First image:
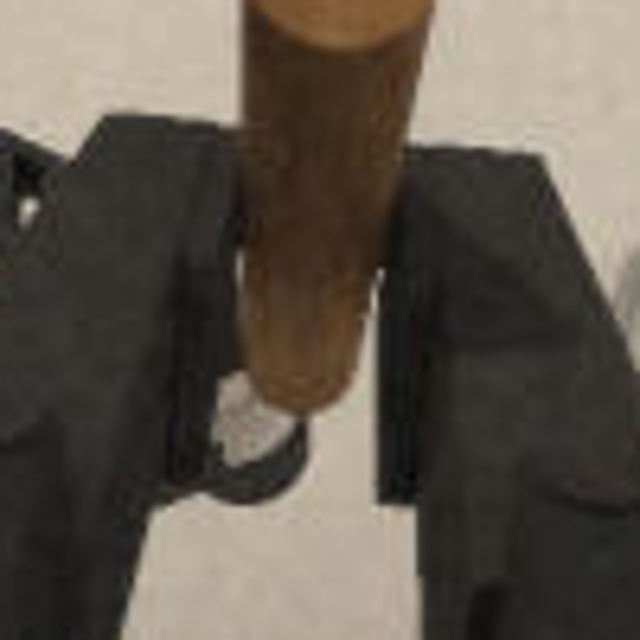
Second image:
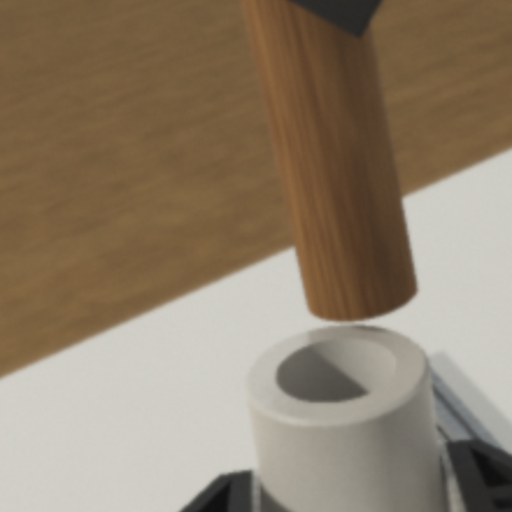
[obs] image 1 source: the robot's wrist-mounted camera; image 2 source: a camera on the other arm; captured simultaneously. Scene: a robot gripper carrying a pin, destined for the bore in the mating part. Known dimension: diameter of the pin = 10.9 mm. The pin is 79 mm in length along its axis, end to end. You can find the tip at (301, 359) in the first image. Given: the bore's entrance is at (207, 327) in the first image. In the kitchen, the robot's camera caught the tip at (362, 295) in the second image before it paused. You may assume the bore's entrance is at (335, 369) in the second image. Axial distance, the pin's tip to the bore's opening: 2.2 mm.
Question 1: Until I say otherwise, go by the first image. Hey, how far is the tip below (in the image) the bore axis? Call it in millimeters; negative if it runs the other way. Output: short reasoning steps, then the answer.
Tip at (301, 359), bore at (207, 327)
Gap along the axis ≈ 2.2 mm
Pushed straight in, it lands at (301, 364)
Its miss has a component of 37.5 px down in the image
Scale that way ≈ 10.14 px/mm
Offset = 37.5 / 10.14 = 3.7 mm
Answer: +3.7
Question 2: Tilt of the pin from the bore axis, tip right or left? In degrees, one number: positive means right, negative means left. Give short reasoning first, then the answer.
Tip at (301, 359)
50 mm back along its center line: (321, 160)
If it were straight, that would be at (279, 195)
The difference has a component of 41.7 px right
At about 14.62 px/mm, that's 41.7 / 14.62 = 2.9 mm
Its back end leans asin(2.9 / 50) = 3° that way, so its tip points left
Answer: -3
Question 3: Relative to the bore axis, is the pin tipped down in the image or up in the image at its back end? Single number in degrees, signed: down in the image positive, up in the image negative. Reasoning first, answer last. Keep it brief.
Tip at (301, 359)
50 mm back along its center line: (321, 160)
If it were straight, that would be at (279, 195)
The difference has a component of 36.5 px up in the image
At about 13.86 px/mm, that's 36.5 / 13.86 = 2.6 mm
Its back end leans asin(2.6 / 50) = 3° that way, so its tip points down in the image
Answer: -3
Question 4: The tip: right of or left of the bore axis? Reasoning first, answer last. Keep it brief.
Tip at (301, 359), bore at (207, 327)
Gap along the axis ≈ 2.2 mm
Pushed straight in, it lands at (301, 364)
Its miss has a component of 95.1 px right
Scale that way ≈ 10.3 px/mm
Offset = 95.1 / 10.3 = 9.2 mm
Answer: Right
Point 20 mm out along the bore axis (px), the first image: (188, 271)
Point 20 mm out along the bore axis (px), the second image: (305, 168)
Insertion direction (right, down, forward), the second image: [0.16, 0.90, 0.41]
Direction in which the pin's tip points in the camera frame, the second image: [0.21, 0.91, 0.36]
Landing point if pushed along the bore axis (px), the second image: (364, 315)
